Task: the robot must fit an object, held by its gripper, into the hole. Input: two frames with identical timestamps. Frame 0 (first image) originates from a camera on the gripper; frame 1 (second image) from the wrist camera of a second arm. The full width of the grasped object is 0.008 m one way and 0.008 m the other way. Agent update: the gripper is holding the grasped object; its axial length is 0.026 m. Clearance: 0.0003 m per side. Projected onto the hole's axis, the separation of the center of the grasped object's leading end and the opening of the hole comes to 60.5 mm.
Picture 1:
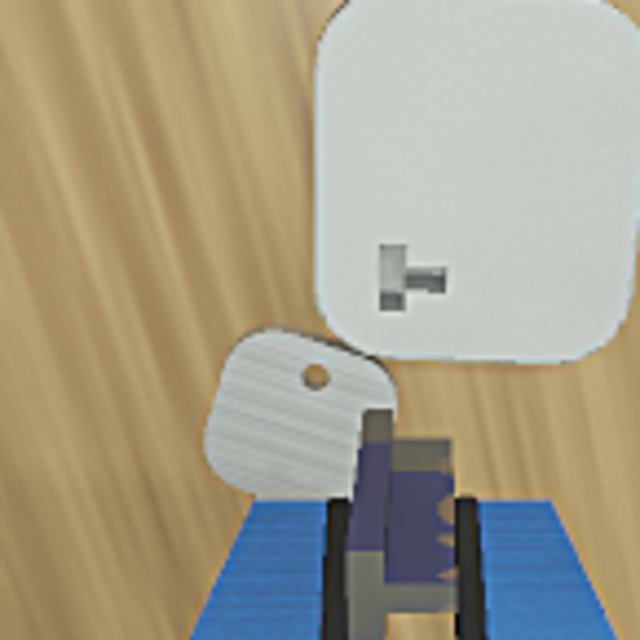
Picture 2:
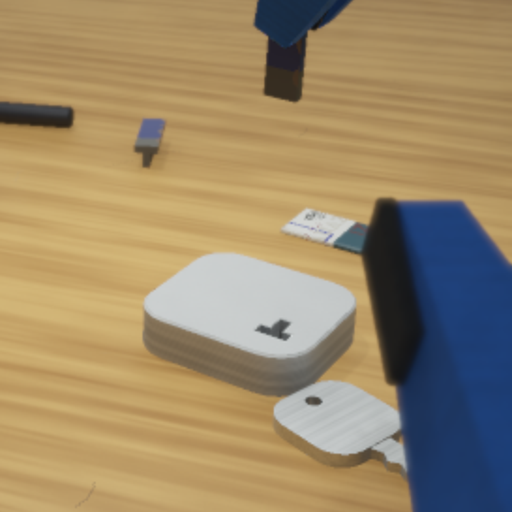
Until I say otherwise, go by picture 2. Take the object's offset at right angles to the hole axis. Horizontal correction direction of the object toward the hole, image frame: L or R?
R
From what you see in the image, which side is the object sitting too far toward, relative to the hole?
The left
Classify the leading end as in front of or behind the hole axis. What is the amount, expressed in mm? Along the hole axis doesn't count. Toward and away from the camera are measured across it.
0.3 mm in front
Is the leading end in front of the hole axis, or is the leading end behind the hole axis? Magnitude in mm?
0.3 mm in front
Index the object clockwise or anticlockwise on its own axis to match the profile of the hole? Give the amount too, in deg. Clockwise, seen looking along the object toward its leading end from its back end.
2 degrees clockwise
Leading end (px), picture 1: (408,450)
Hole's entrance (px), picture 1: (412,280)
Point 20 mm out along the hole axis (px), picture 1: (413,326)
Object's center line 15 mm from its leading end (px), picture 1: (404,528)
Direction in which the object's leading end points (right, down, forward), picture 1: [-0.02, -0.45, 0.89]
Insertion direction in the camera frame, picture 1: [-0.04, -0.42, 0.91]
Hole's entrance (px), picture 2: (278,327)
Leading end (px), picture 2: (287,93)
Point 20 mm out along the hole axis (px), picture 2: (283,254)
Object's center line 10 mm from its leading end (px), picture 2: (291,51)
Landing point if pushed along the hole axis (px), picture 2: (271,327)
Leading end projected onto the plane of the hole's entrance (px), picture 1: (405,270)
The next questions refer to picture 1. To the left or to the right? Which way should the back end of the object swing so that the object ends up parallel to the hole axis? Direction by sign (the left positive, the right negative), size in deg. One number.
-2
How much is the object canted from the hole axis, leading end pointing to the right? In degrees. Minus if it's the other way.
2
